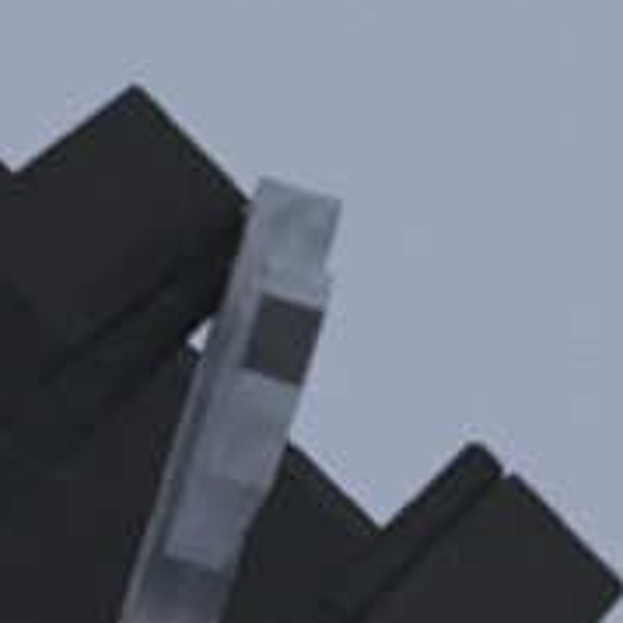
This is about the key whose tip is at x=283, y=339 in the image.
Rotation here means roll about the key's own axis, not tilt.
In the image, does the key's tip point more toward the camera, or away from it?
Toward

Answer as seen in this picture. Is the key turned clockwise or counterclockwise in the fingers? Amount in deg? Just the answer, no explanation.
29° counterclockwise

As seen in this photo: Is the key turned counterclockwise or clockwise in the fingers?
Counterclockwise

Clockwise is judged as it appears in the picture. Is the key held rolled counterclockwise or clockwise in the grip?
Counterclockwise
